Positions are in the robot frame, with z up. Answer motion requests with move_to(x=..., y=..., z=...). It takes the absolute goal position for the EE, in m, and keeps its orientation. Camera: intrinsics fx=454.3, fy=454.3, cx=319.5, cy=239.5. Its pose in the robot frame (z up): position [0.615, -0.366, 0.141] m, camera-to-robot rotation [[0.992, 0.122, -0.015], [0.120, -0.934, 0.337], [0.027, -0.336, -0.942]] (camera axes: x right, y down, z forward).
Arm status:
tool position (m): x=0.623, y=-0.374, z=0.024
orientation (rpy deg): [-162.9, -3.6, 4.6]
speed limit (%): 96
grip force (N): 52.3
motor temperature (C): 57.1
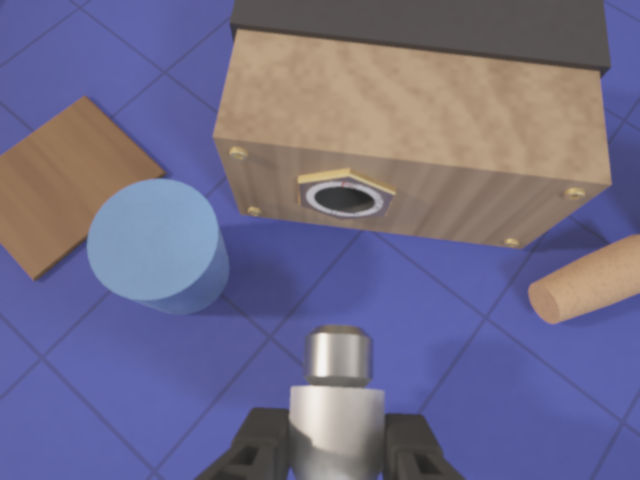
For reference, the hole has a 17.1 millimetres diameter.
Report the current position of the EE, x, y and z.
x=0.623, y=-0.374, z=0.024
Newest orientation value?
[-162.9, -3.6, 4.6]
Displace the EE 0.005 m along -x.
move_to(x=0.618, y=-0.374, z=0.024)
